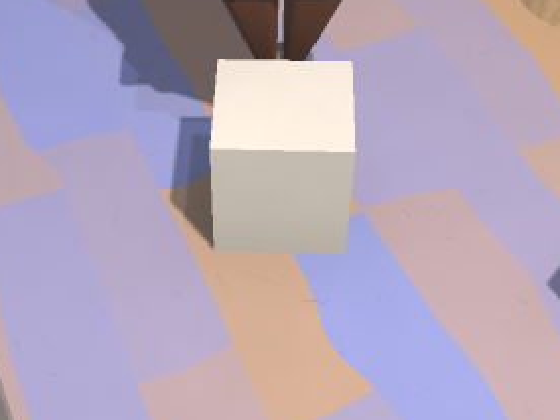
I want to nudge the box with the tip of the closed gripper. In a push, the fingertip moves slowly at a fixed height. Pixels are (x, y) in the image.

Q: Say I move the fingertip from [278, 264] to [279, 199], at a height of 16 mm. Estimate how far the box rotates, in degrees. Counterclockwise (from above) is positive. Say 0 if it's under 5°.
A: 0
